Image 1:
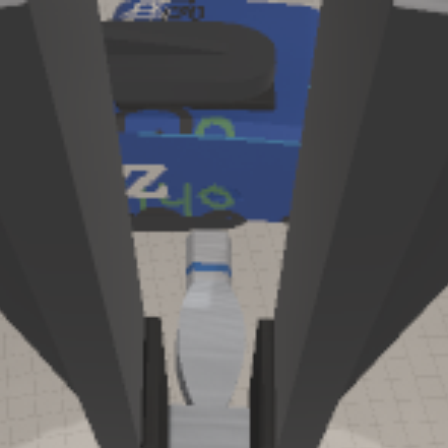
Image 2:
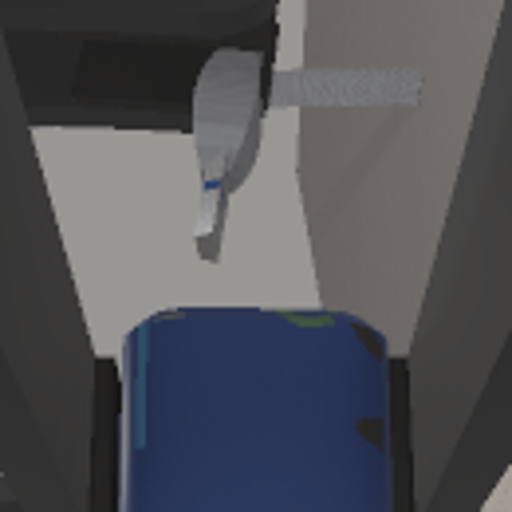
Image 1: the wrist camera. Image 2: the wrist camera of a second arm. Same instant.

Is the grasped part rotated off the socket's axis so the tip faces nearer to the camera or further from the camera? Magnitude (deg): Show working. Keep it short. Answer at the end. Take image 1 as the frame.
If it were straight, the grasped part would be seen about 49° from end-on
It's seen about 56° from end-on
Its rear end leans 56 - 49 = 7° further from the camera, so its tip points nearer to the camera
Answer: 7 degrees nearer
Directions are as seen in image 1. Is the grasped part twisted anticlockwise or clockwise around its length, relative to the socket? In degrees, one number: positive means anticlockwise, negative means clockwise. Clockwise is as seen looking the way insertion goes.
-5
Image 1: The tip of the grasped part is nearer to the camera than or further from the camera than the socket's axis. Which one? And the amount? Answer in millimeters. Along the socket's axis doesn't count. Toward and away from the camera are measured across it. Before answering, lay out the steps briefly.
Image 1: tip at (209, 233), socket at (219, 193)
Image 2: tip at (205, 247), socket at (285, 388)
Let g be the gap along the axis, d the offset away from image 1's camera, and s the offset to the right in image 1
s ≈ -0.9 mm
In image 1 it looks 6.8 mm out along the axis: 0.73 g + 0.69 d = 6.8
In image 2 it looks -8.9 mm across the axis (right is positive): 1.0 d - 0.01 s = -8.9
Solving: g = 17.7 mm, d = -8.9 mm
Answer: 8.9 mm nearer
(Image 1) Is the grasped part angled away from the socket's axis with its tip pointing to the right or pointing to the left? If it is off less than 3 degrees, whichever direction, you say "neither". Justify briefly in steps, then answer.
Tip at (209, 233)
30 mm back along its center line: (208, 402)
If it were straight, that would be at (193, 390)
The difference has a component of 16.2 px to the right
At about 7.0 px/mm, that's 16.2 / 7.0 = 2.3 mm
Its rear end leans asin(2.3 / 30) = 4° that way, so its tip points to the left
Answer: left
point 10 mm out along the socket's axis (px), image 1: (215, 233)
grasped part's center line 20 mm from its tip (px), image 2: (228, 119)
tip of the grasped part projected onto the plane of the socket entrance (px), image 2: (204, 385)
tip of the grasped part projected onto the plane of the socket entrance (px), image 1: (217, 159)
